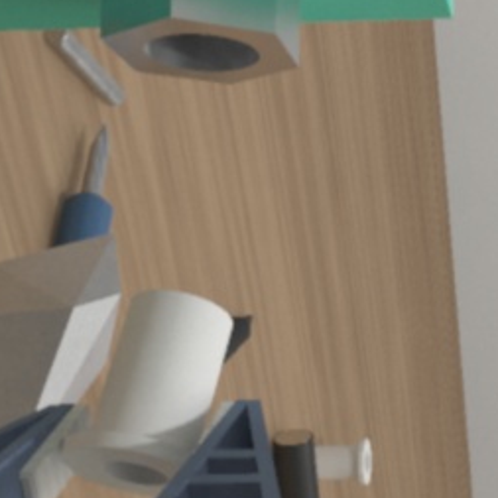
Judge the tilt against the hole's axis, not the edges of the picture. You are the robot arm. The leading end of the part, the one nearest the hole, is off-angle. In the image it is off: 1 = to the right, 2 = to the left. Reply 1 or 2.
1
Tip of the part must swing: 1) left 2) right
1
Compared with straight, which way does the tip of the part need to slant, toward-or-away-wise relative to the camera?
Toward the camera
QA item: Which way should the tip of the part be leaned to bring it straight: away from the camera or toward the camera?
The tip should be leaned 16° toward the camera.
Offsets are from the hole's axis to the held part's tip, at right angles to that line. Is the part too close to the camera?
No.
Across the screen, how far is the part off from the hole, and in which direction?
1.6 mm to the left
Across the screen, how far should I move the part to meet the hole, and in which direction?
1.6 mm to the right
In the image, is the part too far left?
Yes
